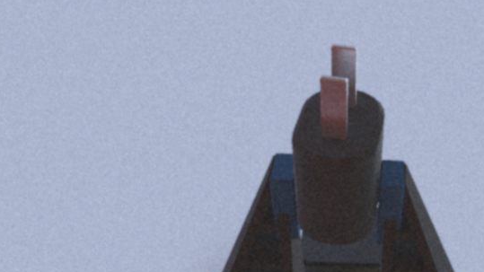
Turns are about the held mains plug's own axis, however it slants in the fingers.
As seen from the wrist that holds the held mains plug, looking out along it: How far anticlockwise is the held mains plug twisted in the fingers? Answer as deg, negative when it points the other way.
+6
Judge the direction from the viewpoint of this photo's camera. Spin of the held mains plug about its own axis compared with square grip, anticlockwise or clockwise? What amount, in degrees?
clockwise, 6°
